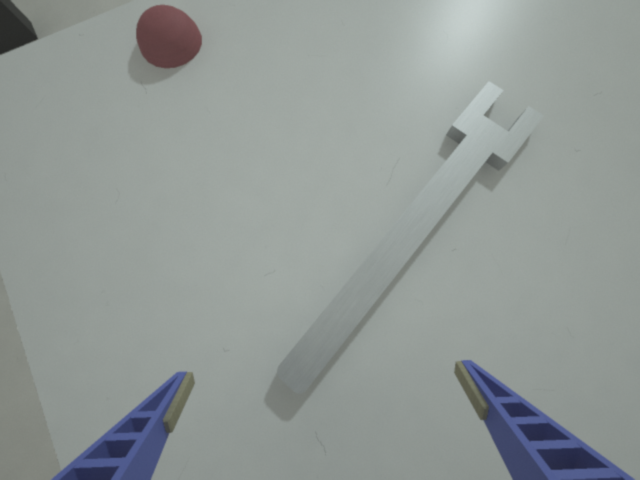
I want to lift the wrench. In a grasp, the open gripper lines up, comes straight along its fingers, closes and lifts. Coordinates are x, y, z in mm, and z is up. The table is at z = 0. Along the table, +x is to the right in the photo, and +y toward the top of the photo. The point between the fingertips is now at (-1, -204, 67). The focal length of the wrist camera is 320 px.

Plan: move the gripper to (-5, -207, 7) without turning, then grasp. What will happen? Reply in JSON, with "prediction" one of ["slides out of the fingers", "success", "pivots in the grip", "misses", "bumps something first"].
{"prediction": "pivots in the grip"}

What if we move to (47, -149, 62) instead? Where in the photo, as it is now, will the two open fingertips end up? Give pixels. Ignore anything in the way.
(310, 250) and (538, 241)

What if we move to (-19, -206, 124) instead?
(26, 425) and (474, 407)
